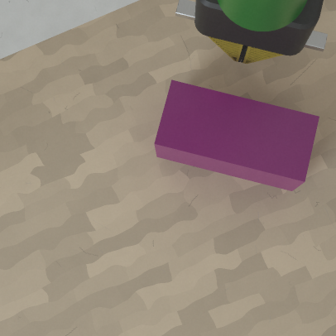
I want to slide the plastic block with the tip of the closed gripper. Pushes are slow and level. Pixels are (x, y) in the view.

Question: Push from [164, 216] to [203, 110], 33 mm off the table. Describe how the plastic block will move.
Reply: It slides, and turns clockwise by about 35° (seen from above).
